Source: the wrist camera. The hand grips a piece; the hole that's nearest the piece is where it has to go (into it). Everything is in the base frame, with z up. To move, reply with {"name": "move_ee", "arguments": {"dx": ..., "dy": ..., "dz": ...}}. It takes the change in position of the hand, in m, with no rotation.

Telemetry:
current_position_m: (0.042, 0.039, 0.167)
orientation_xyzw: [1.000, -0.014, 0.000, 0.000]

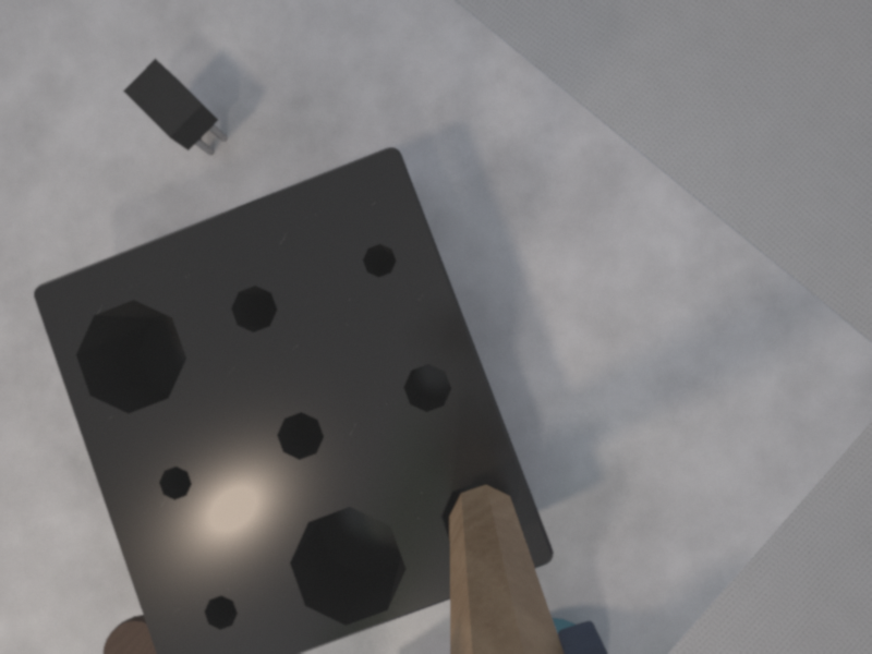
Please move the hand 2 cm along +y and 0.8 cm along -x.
{"name": "move_ee", "arguments": {"dx": -0.008, "dy": 0.020, "dz": 0.000}}
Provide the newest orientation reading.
[1.000, -0.014, 0.000, 0.000]
